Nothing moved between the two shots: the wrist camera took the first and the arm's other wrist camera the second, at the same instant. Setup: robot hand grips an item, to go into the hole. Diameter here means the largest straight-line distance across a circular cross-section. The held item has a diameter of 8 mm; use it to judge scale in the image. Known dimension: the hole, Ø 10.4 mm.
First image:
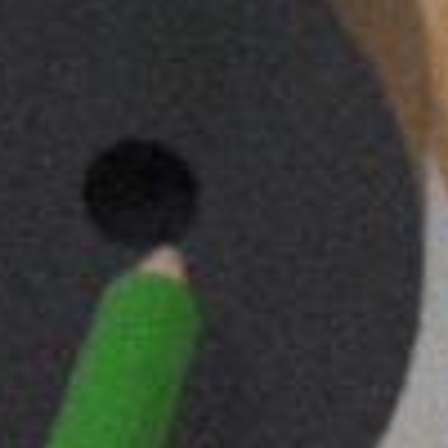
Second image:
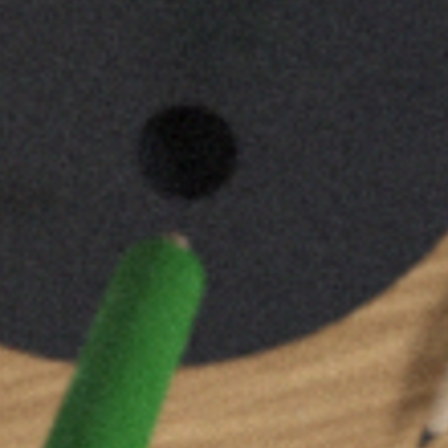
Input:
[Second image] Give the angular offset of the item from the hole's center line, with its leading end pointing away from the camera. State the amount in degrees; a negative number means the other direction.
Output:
+4
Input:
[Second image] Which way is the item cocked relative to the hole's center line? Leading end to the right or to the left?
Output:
Right
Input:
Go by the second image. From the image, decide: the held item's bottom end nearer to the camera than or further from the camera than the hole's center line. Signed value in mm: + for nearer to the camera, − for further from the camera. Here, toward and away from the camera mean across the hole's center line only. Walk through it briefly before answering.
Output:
The second image: leading end at [177, 233], hole at [187, 152]
The first image: leading end at [173, 244], hole at [140, 194]
Let g be the gap along the axis, d the offset away from the second image's camera, and s the offset to the right in the second image
s ≈ 0.7 mm
In the second image it looks 7.8 mm out along the axis: 0.38 g + 0.92 d = 7.8
In the first image it looks 3.4 mm out along the axis: 0.39 g - 0.11 d - 0.92 s = 3.4
Solving: g = 11.4 mm, d = 3.8 mm
Final answer: -3.8
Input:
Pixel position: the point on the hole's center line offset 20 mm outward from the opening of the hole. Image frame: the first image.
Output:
[119, 287]
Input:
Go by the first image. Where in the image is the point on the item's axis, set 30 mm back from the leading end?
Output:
[114, 417]
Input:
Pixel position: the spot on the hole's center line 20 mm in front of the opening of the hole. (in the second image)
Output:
[170, 233]
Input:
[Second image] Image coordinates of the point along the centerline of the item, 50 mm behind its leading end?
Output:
[99, 437]
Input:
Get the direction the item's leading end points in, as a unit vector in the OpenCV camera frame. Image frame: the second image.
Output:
[0.09, -0.33, 0.94]
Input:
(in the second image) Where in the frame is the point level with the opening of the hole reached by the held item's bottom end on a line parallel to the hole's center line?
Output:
[186, 187]
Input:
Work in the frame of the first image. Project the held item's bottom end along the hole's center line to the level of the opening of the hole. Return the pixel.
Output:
[183, 192]
